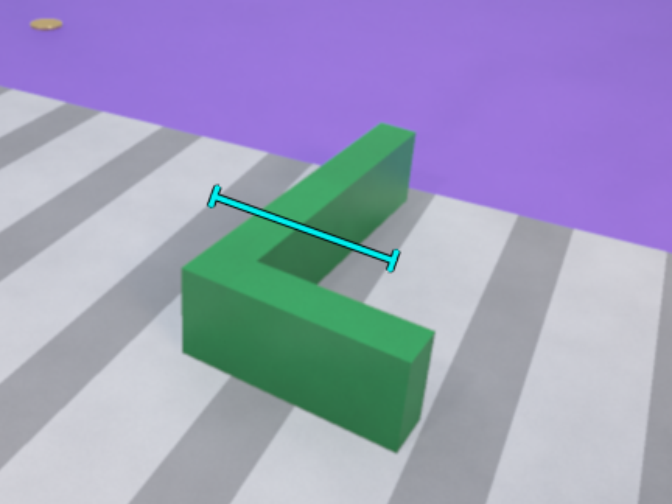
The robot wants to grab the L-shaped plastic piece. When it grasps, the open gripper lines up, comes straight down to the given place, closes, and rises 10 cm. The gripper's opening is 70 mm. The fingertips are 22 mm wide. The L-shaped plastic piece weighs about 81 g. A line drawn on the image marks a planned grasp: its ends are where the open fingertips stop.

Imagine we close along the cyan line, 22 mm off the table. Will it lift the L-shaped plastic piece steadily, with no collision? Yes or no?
Yes
